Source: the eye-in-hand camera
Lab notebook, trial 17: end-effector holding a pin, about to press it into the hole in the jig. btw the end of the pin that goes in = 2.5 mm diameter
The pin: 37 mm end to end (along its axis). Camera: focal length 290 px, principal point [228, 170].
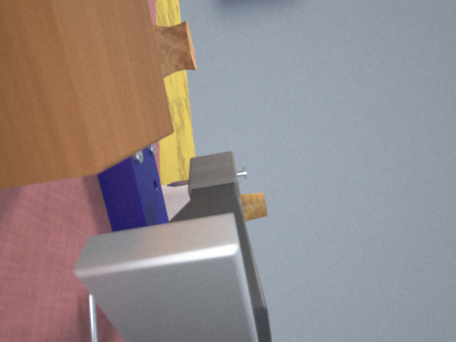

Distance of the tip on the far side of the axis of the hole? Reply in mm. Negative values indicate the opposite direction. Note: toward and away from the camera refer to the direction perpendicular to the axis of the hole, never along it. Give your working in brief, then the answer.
Tip at [166, 185], hole at [155, 185]
Gap along the axis ≈ 4.9 mm
Pushed straight in, it lands at [155, 187]
Its miss has a component of 0.1 px towards the camera
Scale that way ≈ 0.62 px/mm
Offset = 0.1 / 0.62 = 0.2 mm
Answer: -0.2
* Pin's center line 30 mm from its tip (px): [231, 175]
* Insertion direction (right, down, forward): [-0.99, 0.16, 0.03]
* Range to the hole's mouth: 13.7 cm
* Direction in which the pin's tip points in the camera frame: [-0.99, 0.16, 0.03]
